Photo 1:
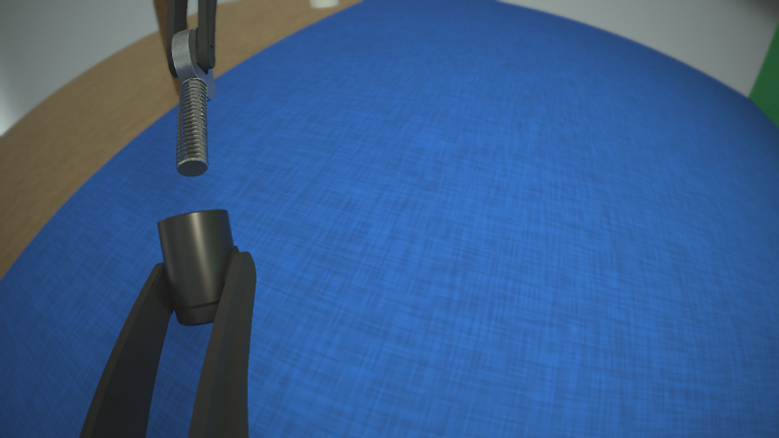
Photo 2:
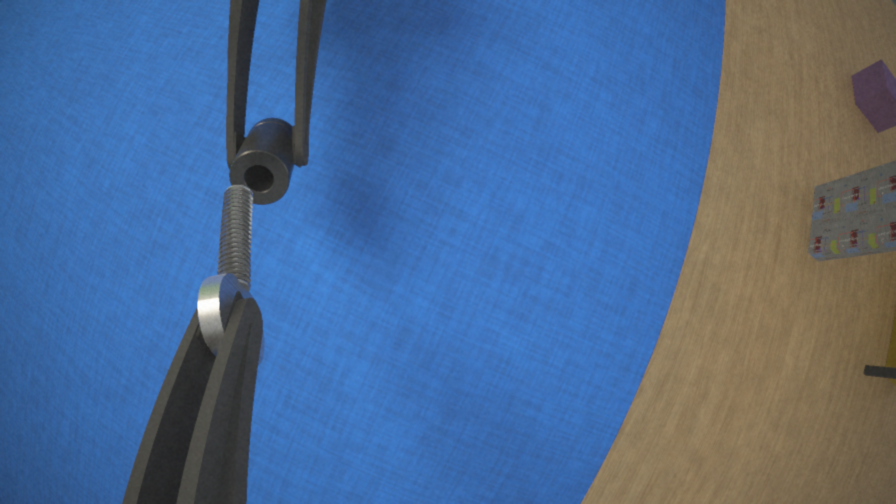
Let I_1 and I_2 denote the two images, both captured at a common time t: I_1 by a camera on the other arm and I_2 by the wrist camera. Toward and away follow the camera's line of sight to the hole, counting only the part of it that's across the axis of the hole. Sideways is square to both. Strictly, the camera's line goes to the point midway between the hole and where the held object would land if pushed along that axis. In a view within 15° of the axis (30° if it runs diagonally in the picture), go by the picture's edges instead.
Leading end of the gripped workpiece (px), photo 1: (192, 168)
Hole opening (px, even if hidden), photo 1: (192, 216)
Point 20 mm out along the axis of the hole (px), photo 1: (184, 151)
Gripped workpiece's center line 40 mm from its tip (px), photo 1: (194, 73)
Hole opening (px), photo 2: (258, 179)
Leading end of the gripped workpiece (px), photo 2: (238, 194)
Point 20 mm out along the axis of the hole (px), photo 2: (246, 212)
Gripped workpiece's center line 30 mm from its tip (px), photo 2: (233, 278)
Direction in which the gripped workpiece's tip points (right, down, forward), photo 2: [-0.24, -0.85, 0.47]
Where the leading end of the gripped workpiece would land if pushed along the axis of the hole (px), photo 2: (247, 173)
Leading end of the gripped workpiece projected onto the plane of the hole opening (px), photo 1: (198, 213)
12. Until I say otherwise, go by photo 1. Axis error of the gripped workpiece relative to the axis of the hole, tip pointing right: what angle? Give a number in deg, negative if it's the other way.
-4
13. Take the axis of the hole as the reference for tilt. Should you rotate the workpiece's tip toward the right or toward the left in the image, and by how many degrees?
Toward the right, 4°
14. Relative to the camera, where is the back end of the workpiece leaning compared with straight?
Away from the camera
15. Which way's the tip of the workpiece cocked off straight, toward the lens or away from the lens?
Toward
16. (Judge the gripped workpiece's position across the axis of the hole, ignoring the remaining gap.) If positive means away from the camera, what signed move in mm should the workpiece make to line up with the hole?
+4 mm
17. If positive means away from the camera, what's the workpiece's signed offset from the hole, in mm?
-4 mm
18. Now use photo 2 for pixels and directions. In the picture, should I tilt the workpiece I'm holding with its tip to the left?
No
